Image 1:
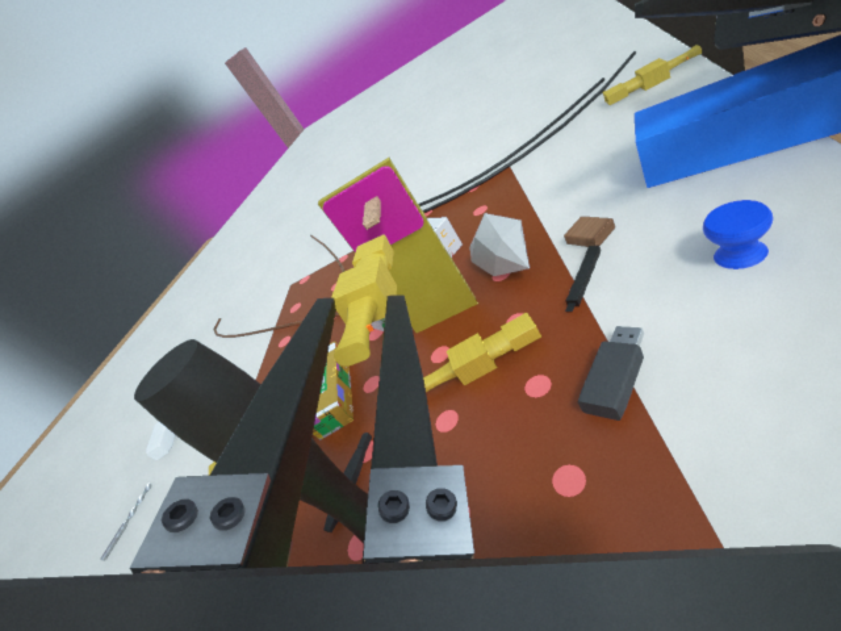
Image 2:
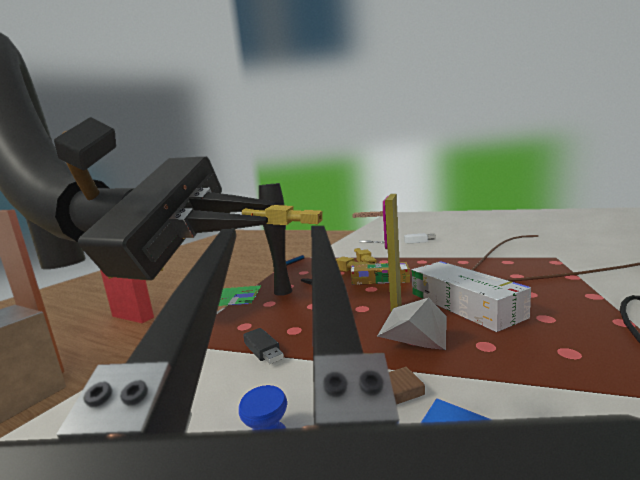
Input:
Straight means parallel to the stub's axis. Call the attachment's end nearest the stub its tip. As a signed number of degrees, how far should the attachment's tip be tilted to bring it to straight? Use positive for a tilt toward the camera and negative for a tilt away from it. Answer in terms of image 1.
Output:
+5°
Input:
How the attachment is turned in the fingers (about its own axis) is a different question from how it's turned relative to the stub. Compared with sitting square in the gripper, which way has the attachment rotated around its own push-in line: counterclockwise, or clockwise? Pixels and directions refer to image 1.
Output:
It has rotated counterclockwise, by 23 degrees.
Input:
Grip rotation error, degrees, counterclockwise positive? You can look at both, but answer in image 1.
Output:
+23°
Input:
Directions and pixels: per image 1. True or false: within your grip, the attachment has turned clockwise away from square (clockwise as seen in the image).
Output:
False
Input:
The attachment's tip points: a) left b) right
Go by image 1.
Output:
b
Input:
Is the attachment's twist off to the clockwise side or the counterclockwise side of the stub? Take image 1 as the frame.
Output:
clockwise
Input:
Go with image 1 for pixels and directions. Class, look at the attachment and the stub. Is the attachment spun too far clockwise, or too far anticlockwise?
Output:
clockwise
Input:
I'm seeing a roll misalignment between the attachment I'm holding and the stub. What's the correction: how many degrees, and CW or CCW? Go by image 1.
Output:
5° CCW
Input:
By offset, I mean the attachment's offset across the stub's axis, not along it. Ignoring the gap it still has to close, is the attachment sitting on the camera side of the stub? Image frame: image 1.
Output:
Yes
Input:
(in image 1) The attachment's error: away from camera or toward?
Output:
Toward the camera.
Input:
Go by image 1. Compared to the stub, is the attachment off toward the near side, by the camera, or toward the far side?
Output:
Toward the near side, 2.0 mm.
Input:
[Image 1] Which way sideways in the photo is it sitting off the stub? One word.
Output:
right
